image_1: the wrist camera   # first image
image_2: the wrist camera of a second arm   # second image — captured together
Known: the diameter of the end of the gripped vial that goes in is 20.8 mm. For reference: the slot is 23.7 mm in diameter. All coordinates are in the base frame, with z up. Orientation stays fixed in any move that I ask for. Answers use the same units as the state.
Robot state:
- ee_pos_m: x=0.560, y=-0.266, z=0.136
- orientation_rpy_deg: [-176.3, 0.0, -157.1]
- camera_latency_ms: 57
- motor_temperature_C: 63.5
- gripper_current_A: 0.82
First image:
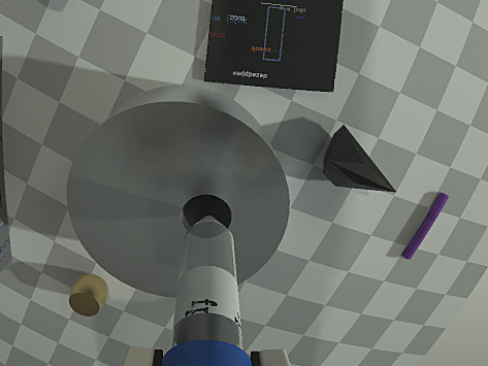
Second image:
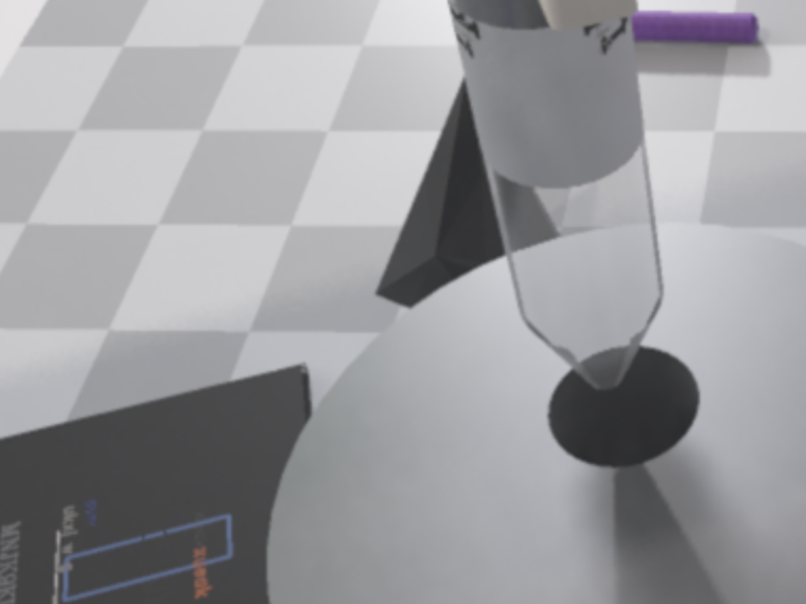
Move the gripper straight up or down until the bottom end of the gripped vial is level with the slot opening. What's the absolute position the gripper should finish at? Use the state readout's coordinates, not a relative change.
x=0.560, y=-0.266, z=0.129
